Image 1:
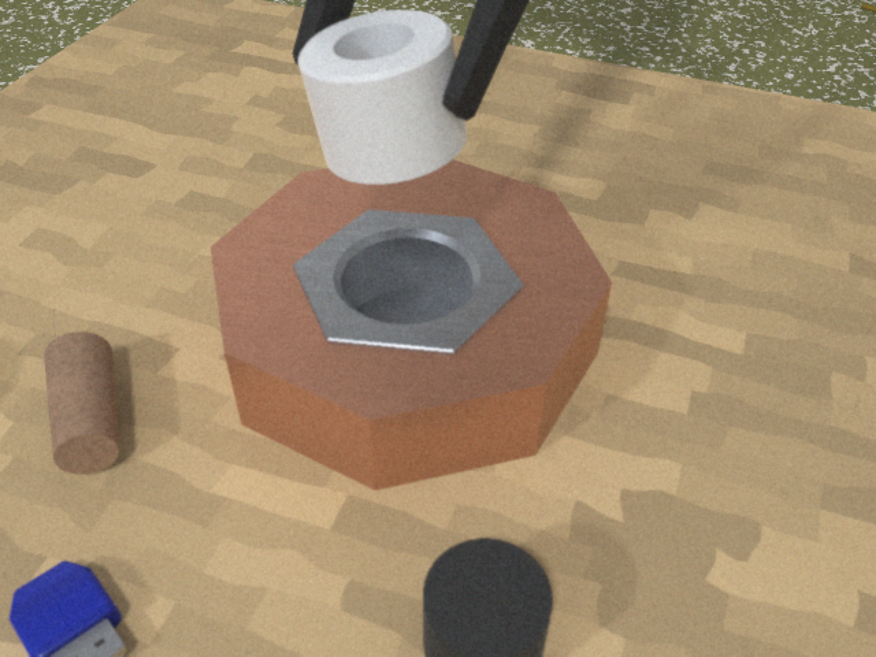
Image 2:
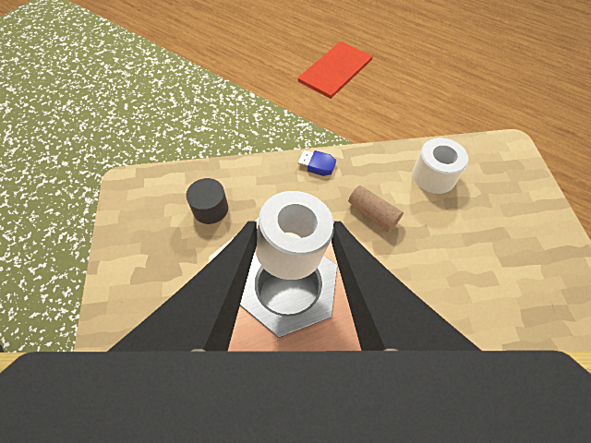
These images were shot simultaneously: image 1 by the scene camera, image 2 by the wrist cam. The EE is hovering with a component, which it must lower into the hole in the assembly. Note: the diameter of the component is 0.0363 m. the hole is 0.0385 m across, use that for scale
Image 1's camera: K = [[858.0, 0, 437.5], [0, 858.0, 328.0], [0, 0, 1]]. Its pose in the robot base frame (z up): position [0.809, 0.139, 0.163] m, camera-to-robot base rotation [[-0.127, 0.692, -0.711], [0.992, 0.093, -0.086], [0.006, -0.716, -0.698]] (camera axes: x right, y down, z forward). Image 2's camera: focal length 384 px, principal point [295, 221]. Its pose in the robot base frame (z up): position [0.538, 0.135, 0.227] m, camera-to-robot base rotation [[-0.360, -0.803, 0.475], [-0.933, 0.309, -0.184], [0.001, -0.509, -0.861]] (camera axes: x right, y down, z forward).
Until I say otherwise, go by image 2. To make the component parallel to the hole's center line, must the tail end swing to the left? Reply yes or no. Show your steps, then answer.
Lower end at [289, 248]
20 mm back along its center line: [295, 228]
If it were straight, that would be at [288, 229]
The difference has a component of 6.7 px to the right
At about 2.06 px/mm, that's 6.7 / 2.06 = 3.3 mm
Its tail end leans asin(3.3 / 20) = 9° that way, so its lower end points to the left
Answer: yes

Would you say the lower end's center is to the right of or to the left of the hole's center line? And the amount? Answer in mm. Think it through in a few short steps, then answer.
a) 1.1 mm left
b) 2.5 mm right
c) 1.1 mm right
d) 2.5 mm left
Lower end at [289, 248], hole at [288, 282]
Gap along the axis ≈ 44.1 mm
Pushed straight in, it lands at [289, 279]
Its miss has a component of 1.8 px to the right
Scale that way ≈ 1.6 px/mm
Offset = 1.8 / 1.6 = 1.1 mm
Answer: c

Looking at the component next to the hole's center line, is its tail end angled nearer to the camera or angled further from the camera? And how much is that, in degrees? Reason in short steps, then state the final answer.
If it were straight, the component would be seen about 27° from end-on
It's seen about 30° from end-on
Its tail end leans 30 - 27 = 3° further from the camera, so its lower end points nearer to the camera
Answer: 3 deg further

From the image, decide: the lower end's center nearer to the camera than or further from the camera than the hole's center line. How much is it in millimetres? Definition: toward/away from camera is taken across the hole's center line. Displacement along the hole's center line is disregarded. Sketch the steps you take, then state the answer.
Image 2: lower end at [289, 248], hole at [288, 282]
Image 1: lower end at [395, 143], hole at [406, 273]
Let g be the gap along the axis, d the offset away from image 2's camera, and s the offset to the right in image 2
s ≈ 1.1 mm
In image 2 it looks 18.1 mm out along the axis: 0.37 g + 0.93 d - 0.01 s = 18.1
In image 1 it looks 32.6 mm out along the axis: 0.76 g - 0.57 d + 0.31 s = 32.6
Solving: g = 43.9 mm, d = 2.0 mm
Answer: 2.0 mm further
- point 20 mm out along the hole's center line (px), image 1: [405, 217]
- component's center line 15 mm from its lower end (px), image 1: [384, 89]
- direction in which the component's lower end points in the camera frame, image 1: [0.16, 0.73, 0.66]
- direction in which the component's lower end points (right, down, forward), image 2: [-0.16, 0.54, 0.83]
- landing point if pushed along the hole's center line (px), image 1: [400, 276]
